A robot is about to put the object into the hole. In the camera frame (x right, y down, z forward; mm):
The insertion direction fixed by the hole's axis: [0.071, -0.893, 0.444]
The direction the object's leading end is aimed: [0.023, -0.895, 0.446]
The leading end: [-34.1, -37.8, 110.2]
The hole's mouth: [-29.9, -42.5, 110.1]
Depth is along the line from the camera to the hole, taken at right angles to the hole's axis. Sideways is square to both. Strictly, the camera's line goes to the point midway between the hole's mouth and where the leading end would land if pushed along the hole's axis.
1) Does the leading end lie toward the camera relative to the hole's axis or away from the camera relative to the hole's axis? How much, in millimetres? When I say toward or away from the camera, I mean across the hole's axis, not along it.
3.6 mm away
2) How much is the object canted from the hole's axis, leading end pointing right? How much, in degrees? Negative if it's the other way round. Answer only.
-2
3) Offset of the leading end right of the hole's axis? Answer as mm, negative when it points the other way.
-2.6
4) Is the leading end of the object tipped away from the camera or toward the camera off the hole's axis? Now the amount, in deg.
1° away
